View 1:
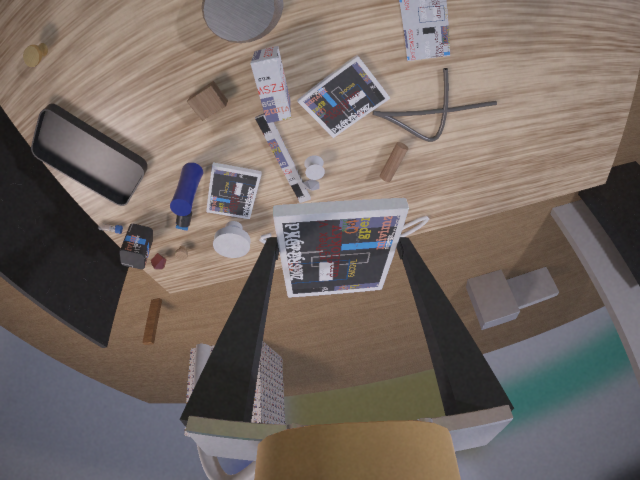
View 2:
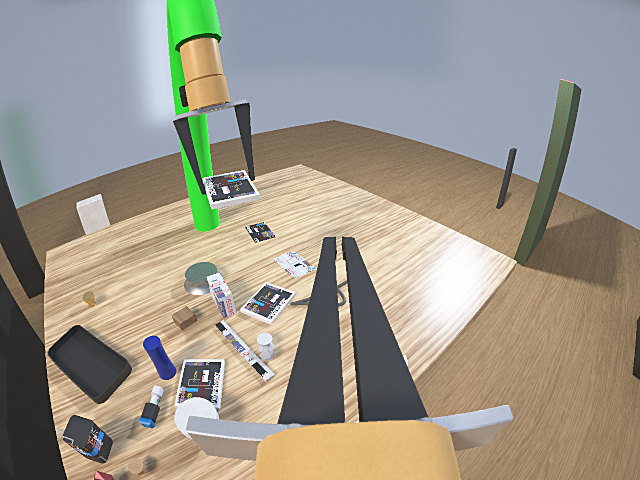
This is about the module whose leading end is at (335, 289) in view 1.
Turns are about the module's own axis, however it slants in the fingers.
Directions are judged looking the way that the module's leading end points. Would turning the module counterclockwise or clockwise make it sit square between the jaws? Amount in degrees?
Clockwise, 5.1°
